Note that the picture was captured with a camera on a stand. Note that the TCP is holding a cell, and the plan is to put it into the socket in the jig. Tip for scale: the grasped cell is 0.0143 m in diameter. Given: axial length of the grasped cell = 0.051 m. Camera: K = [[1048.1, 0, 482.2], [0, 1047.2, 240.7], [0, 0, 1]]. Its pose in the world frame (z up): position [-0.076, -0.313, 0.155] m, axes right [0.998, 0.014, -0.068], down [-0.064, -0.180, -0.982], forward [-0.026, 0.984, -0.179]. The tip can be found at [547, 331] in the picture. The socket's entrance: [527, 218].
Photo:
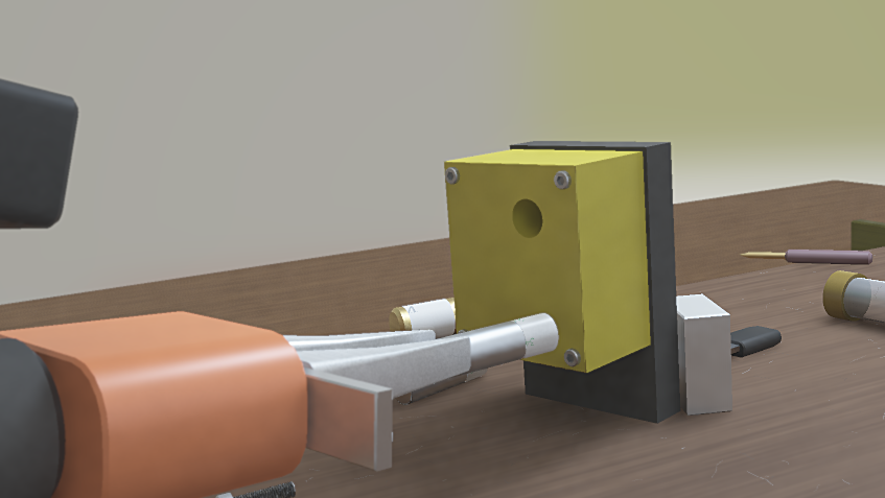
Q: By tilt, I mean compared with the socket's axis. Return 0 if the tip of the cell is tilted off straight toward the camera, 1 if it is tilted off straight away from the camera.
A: 0
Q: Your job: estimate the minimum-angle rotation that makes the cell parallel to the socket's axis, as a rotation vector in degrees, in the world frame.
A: [-1, 1, 15]
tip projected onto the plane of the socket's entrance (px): [567, 324]
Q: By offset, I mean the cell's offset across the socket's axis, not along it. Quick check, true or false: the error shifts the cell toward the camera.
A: True
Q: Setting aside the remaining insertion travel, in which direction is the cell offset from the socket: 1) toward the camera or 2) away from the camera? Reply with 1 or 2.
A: 1
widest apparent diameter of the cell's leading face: 39 px
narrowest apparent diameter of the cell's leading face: 21 px
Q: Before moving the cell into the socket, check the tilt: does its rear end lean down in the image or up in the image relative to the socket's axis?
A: up
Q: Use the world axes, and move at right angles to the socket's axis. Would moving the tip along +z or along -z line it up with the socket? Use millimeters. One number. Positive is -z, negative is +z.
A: -39.7
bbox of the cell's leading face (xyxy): [536, 313, 559, 350]
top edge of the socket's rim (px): [521, 199]
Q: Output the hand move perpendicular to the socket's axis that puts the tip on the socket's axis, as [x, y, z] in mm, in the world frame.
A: [-12.4, 11.1, 39.7]
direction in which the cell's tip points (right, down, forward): [0.84, -0.16, 0.51]
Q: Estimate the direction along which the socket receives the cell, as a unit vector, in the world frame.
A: [0.67, 0.75, 0.00]
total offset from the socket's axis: 43.1 mm
